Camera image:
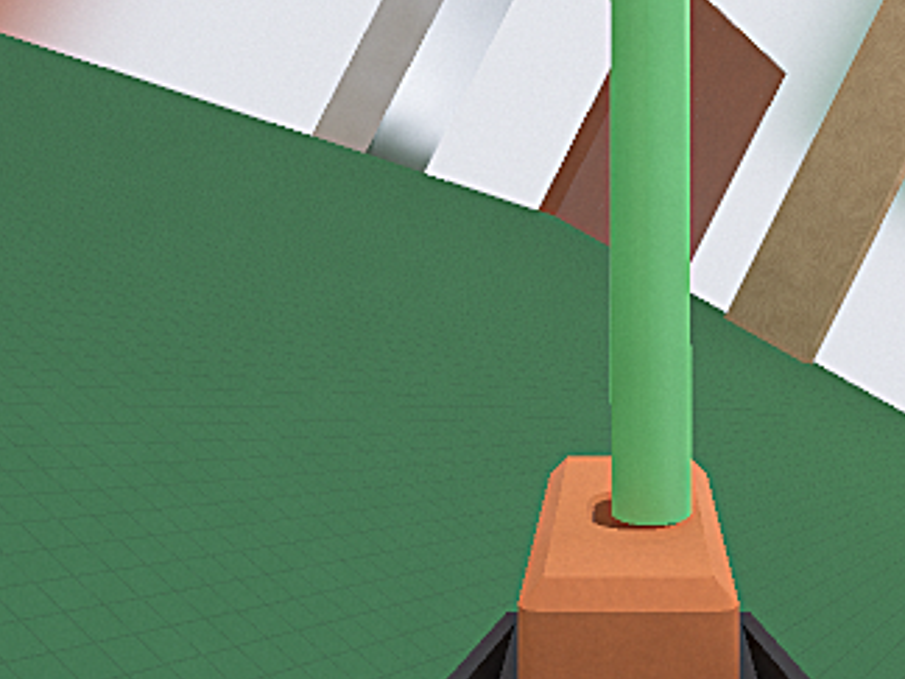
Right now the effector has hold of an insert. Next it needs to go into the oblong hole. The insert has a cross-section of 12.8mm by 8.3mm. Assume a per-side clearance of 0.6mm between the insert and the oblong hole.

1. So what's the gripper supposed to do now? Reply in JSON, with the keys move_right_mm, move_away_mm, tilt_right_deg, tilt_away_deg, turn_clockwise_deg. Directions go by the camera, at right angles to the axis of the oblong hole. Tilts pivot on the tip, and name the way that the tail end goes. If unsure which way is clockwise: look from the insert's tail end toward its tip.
{"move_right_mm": -1.7, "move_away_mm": 4.1, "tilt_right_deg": 0, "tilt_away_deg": 3, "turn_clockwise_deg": -3}
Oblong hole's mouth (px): (636, 508)
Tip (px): (651, 504)
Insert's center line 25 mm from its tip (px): (650, 267)
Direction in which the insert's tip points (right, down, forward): [0.00, 1.00, 0.00]
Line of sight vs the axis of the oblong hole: 74°
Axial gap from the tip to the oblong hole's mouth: 1.6 mm
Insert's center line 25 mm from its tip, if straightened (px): (651, 266)
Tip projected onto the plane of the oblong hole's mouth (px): (651, 519)
